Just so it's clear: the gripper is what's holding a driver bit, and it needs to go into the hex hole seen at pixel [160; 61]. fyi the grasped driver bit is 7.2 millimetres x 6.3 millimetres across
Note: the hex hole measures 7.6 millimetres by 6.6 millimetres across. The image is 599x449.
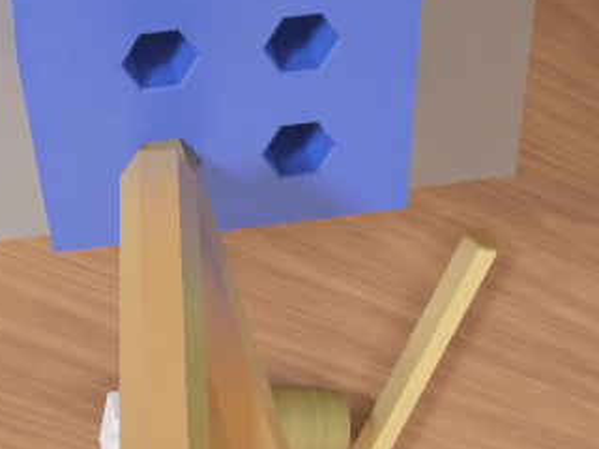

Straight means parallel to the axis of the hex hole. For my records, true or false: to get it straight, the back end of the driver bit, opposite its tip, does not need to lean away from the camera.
True
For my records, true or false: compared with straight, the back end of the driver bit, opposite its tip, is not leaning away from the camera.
False
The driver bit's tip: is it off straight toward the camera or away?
Toward, by 2°.
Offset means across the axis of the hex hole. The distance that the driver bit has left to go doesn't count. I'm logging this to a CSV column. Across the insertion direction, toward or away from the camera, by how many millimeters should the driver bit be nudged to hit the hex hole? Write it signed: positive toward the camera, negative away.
3.9
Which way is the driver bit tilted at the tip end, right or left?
Right
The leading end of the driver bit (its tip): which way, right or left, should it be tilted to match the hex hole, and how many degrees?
Left, 10°
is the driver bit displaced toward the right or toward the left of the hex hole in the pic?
toward the left
